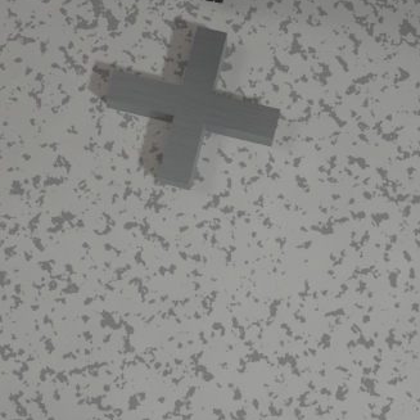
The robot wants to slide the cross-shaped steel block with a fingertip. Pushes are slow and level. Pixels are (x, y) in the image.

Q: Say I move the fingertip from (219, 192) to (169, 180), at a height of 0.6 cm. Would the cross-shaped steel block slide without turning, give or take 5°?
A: No.
